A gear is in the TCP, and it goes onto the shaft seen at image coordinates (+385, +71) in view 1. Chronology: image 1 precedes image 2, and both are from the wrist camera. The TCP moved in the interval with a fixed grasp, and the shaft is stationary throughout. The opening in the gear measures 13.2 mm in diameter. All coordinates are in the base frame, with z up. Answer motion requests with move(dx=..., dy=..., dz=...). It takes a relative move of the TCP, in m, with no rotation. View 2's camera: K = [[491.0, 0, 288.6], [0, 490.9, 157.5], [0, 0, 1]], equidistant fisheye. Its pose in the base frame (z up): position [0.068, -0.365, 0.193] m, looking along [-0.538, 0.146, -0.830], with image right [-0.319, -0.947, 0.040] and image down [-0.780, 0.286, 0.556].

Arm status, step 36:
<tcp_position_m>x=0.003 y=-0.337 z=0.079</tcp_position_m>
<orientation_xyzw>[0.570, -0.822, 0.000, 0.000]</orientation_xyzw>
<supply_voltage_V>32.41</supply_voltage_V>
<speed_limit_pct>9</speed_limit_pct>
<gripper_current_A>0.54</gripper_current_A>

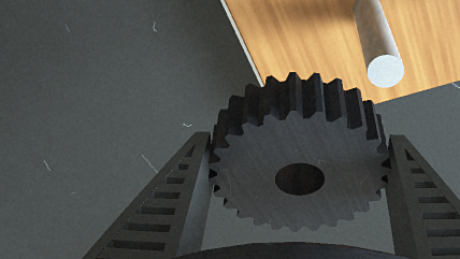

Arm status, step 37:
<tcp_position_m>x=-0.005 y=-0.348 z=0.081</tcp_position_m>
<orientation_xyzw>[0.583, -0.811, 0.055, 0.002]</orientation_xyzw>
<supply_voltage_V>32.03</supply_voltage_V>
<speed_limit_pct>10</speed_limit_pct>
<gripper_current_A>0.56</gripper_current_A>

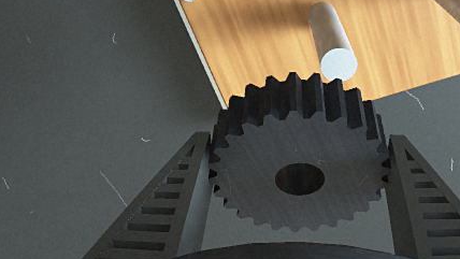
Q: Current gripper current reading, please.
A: 0.56 A
